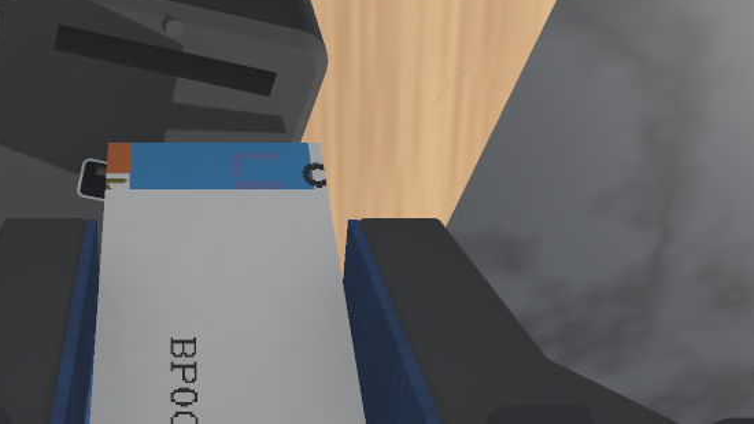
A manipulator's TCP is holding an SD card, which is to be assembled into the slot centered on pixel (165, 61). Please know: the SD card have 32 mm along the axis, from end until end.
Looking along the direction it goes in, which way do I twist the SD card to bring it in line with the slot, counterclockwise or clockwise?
Twist it 13° clockwise.

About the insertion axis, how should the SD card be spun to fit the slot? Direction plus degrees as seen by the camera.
CW 13°

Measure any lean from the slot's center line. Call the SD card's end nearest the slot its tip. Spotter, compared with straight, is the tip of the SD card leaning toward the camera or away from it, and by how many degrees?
Toward the camera, 19°

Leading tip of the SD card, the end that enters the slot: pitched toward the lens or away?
Toward the lens

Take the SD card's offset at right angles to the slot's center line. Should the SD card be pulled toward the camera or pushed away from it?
pulled

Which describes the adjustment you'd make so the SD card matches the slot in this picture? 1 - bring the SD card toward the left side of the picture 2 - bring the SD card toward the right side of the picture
1

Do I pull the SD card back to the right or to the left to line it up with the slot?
left

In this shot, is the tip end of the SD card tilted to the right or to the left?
It's tilted to the left.

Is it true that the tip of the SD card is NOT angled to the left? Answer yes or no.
no

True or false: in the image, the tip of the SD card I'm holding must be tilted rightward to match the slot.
True
